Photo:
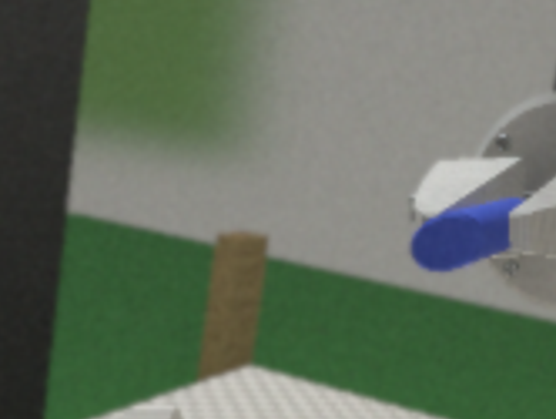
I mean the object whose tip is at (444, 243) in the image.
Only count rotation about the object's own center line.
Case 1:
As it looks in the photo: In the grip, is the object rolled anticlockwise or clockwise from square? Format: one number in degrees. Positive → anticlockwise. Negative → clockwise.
17.7
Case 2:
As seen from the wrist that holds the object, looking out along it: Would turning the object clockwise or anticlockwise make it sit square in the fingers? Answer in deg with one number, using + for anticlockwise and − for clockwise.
17.7
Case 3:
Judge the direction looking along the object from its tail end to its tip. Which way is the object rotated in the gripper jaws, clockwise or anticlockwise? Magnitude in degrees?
clockwise, 17.7°
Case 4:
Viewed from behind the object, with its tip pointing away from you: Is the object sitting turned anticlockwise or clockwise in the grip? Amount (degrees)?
clockwise, 17.7°
